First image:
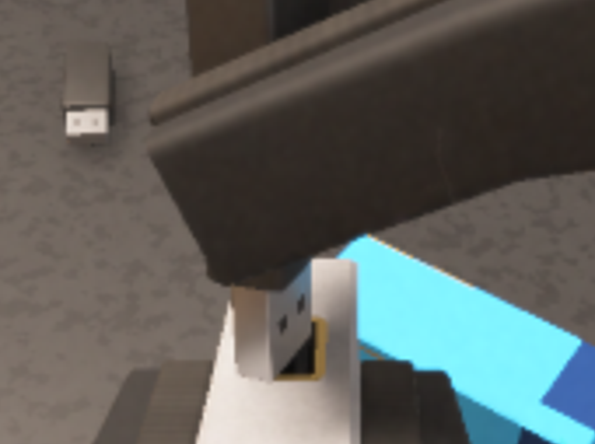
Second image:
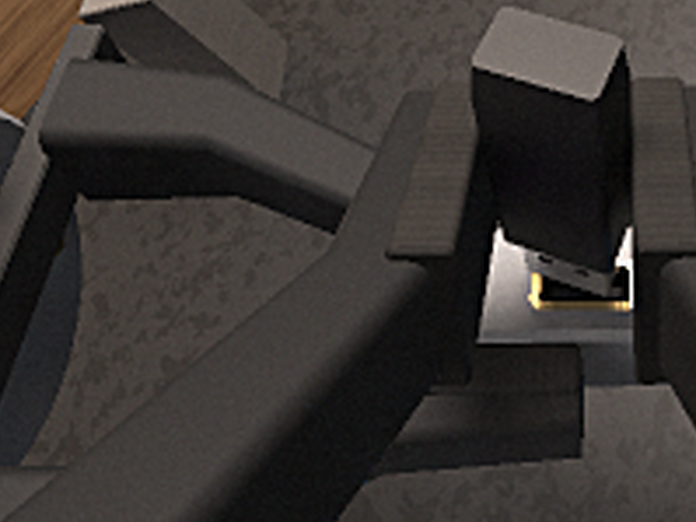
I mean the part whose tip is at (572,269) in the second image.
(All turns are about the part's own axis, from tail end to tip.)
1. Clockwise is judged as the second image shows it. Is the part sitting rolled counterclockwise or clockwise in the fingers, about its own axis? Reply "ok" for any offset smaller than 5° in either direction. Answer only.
Clockwise

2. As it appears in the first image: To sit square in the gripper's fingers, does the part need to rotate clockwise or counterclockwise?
Counterclockwise

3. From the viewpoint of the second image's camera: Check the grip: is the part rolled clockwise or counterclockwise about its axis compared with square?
Clockwise

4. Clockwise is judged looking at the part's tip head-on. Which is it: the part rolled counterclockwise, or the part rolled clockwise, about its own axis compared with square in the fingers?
Counterclockwise

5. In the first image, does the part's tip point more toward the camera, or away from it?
Away
